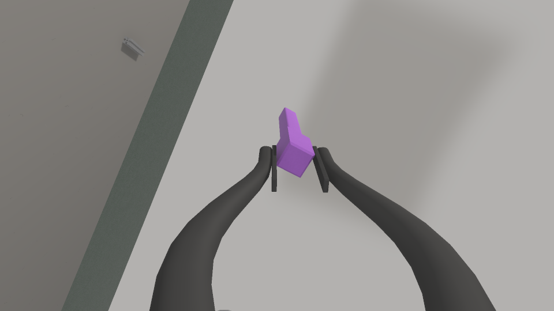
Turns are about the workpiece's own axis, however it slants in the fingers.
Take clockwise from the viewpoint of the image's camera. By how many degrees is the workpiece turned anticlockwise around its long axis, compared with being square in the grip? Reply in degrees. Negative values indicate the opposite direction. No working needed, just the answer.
-28
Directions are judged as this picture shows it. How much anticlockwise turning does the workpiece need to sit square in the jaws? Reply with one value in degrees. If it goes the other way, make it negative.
28
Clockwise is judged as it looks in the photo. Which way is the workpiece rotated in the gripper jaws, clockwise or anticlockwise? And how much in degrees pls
clockwise, 28 degrees
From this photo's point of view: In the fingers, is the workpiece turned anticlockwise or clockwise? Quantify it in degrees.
clockwise, 28 degrees
